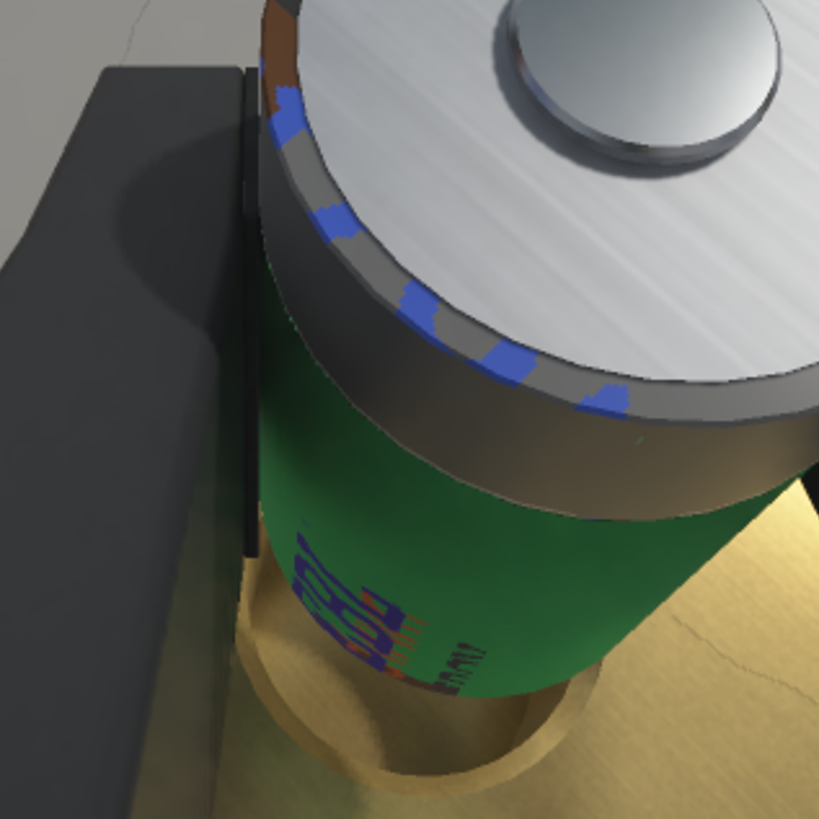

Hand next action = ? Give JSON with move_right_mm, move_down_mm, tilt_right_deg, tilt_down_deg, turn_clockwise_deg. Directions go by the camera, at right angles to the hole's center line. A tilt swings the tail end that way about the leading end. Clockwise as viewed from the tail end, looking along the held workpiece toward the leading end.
{"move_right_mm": -0.1, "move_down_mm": 0.0, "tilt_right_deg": 0, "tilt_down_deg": 0, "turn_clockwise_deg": 0}
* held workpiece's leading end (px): (464, 473)
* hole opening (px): (417, 582)
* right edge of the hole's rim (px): (587, 582)
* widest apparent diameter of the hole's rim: 364 px
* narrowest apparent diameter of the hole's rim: 335 px
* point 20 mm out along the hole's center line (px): (438, 530)
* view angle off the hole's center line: 14°
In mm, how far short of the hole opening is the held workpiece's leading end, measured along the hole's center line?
Unclear when looking along the axis: about 26 to 43 mm. A side view would help.
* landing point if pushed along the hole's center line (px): (418, 582)
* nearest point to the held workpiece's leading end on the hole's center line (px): (462, 473)
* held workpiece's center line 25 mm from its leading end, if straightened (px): (512, 358)
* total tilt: 0°
